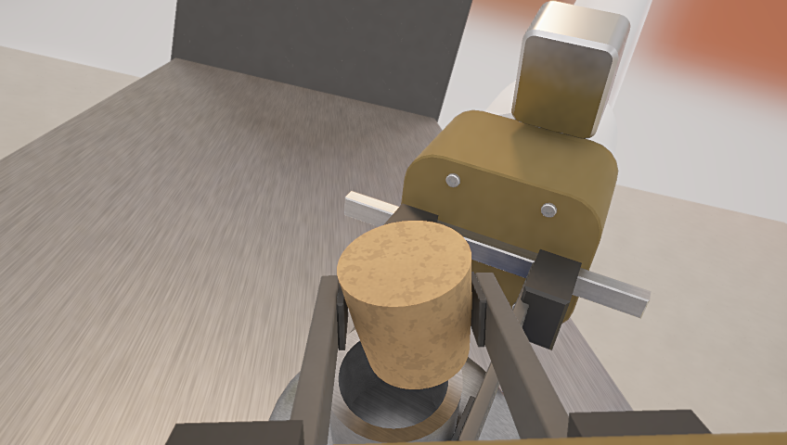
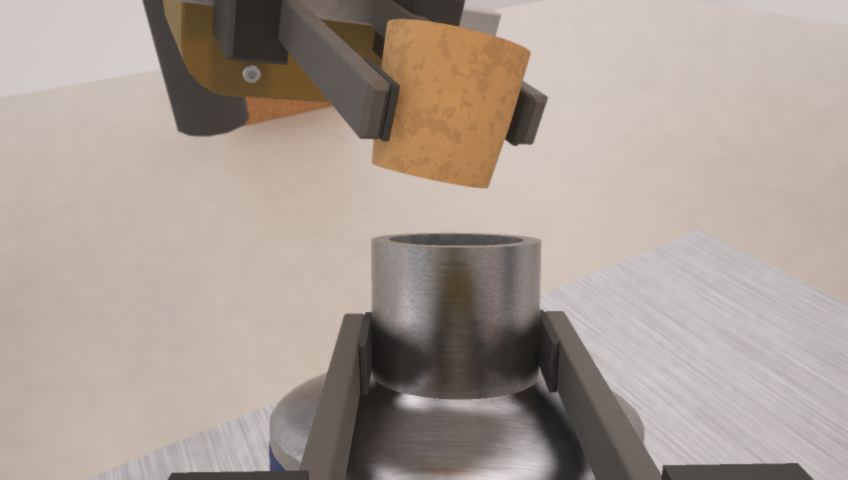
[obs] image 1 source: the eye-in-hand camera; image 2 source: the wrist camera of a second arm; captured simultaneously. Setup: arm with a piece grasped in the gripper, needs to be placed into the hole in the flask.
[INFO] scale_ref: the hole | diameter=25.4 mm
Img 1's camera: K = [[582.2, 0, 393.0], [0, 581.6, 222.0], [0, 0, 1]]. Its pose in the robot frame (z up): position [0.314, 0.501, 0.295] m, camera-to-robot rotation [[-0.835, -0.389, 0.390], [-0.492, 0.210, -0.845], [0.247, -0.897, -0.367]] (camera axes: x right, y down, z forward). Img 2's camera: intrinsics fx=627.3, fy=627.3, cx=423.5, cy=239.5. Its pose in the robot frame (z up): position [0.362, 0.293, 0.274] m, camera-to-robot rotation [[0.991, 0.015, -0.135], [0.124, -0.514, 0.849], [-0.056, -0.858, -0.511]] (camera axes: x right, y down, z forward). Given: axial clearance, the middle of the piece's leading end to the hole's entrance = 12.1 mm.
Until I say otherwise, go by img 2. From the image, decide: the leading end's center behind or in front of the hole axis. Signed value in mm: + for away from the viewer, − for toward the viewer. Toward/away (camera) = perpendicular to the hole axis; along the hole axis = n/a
-2.1

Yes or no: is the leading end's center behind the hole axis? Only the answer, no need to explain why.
No

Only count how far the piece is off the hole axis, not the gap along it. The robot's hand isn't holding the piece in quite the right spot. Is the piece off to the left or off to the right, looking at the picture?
It's off to the left.

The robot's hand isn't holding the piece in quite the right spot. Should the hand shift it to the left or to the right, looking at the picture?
It should shift it to the right.

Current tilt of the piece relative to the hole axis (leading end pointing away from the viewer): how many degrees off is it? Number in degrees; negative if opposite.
5
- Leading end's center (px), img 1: [418, 348]
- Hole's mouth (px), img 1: [393, 376]
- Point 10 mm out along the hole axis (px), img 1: [393, 352]
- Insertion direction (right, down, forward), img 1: [-0.01, 0.71, 0.70]
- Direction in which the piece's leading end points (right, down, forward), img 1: [0.14, 0.81, 0.57]
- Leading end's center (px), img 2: [430, 175]
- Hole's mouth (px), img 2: [455, 239]
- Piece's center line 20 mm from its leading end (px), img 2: [453, 65]
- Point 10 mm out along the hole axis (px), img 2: [456, 186]
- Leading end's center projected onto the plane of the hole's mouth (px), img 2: [429, 240]
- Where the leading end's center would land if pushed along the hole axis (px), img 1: [416, 377]
